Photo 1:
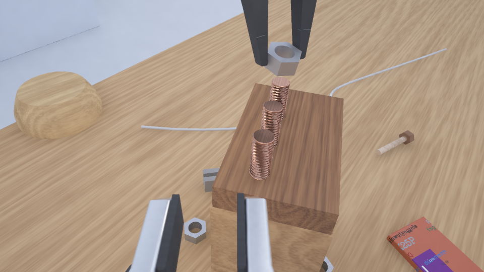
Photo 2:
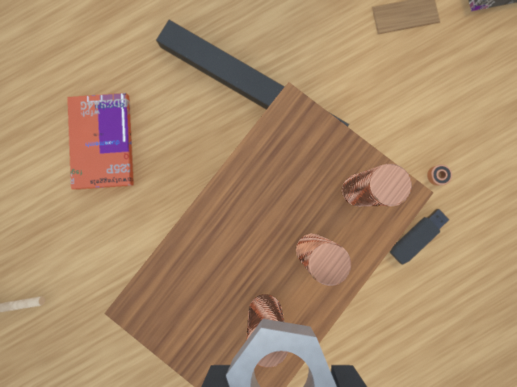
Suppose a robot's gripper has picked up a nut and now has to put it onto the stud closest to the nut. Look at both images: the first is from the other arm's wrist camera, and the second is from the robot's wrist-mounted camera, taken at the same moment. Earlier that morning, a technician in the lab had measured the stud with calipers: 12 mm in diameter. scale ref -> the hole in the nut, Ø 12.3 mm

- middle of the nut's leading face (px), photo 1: (280, 65)
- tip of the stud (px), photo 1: (280, 81)
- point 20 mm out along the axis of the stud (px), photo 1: (285, 52)
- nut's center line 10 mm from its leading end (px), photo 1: (284, 52)
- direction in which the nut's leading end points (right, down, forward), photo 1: [-0.17, 0.64, 0.75]
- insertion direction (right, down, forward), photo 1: [-0.05, 0.75, 0.65]
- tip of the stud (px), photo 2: (267, 346)
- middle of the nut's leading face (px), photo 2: (281, 367)
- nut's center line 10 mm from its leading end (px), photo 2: (282, 385)
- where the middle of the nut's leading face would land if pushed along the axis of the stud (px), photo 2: (277, 342)
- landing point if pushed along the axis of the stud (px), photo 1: (277, 82)

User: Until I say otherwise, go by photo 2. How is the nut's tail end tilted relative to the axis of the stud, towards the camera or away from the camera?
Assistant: towards

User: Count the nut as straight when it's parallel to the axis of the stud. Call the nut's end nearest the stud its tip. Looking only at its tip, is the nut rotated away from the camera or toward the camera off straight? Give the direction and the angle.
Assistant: Away from the camera, 11°
